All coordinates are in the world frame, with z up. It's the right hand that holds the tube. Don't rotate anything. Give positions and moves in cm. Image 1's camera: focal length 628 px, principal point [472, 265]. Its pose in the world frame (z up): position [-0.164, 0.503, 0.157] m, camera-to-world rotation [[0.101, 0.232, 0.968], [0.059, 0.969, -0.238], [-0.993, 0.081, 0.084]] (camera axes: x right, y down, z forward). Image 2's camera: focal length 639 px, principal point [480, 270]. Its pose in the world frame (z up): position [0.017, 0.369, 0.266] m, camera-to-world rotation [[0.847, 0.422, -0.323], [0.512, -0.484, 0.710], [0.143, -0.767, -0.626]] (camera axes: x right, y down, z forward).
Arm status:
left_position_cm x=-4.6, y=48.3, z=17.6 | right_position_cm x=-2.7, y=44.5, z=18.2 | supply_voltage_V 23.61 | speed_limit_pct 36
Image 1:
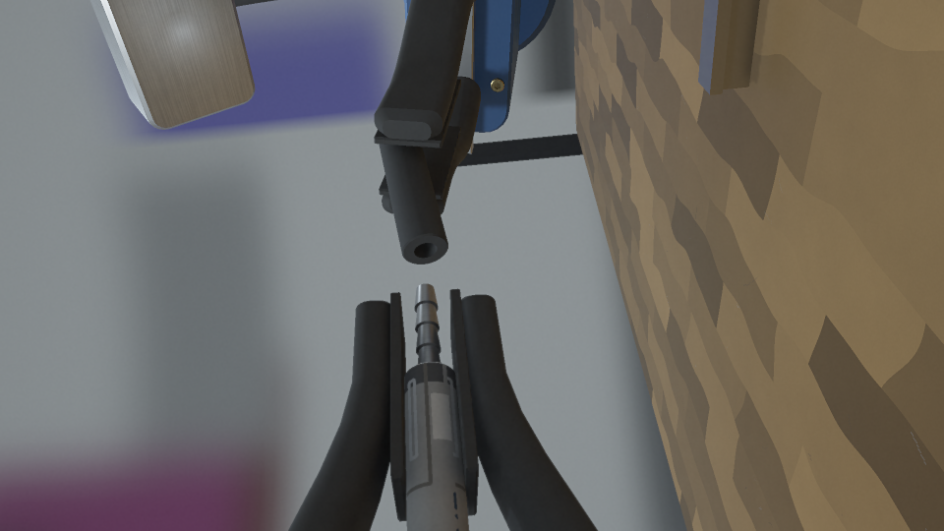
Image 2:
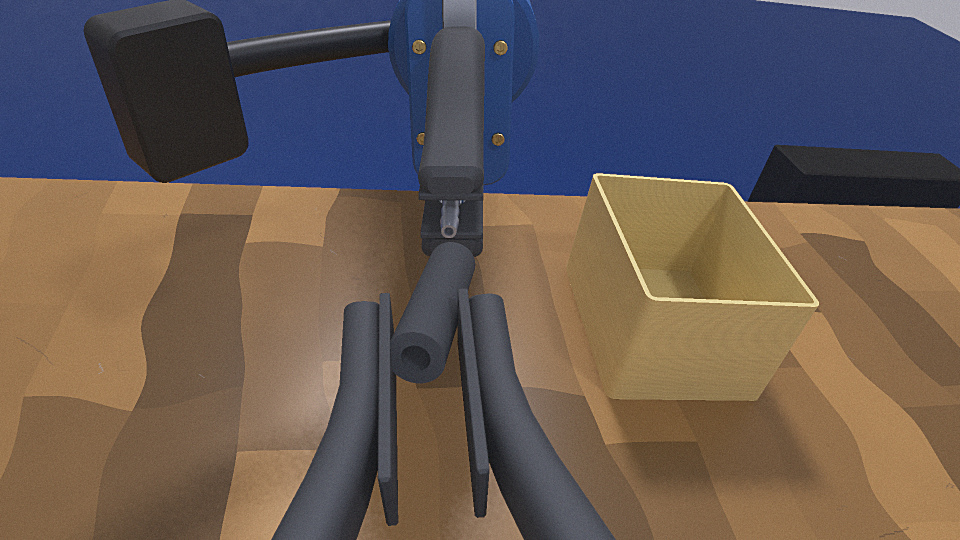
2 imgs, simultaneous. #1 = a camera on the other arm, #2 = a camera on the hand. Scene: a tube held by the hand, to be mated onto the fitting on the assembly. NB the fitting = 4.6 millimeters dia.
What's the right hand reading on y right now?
44.5 cm

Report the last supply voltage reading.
23.61 V

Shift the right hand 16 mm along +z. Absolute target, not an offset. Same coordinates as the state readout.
x=-2.7, y=44.5, z=19.8
